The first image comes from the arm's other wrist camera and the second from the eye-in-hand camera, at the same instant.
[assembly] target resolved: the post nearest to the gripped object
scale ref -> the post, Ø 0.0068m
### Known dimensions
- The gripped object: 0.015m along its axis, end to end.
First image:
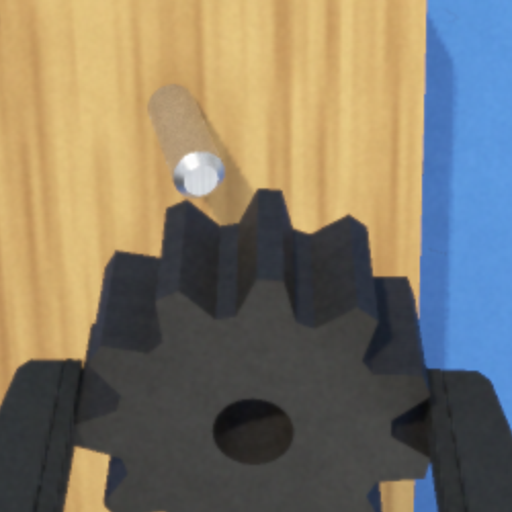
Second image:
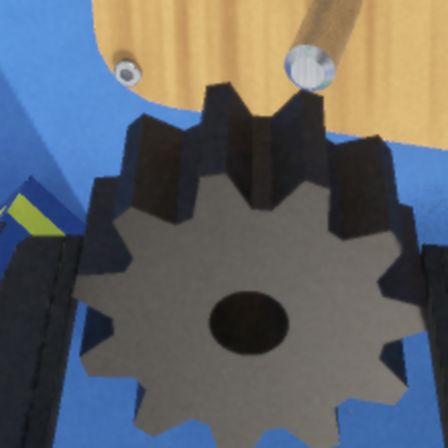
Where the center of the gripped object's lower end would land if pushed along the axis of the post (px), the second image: (312, 73)
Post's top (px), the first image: (200, 180)
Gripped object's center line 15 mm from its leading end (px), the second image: (249, 320)
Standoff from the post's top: 30 mm
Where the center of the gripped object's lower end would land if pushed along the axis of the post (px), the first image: (195, 181)
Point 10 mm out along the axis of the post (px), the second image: (288, 116)
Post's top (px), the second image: (307, 73)
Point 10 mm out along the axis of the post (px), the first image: (218, 224)
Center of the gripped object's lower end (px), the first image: (254, 329)
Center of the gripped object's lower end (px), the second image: (250, 220)
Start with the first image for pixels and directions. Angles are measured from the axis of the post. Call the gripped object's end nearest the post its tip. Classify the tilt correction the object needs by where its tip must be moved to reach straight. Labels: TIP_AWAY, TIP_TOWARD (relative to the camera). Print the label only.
TIP_TOWARD
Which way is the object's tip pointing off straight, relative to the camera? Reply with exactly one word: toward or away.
away
